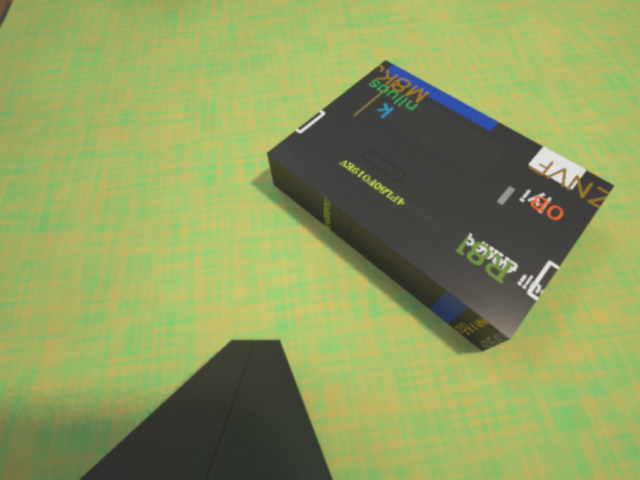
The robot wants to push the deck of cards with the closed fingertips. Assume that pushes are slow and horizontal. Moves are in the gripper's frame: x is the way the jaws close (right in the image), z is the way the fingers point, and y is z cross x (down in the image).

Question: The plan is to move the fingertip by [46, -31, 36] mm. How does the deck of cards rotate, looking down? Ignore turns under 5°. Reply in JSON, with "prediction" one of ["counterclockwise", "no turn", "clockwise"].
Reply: {"prediction": "no turn"}
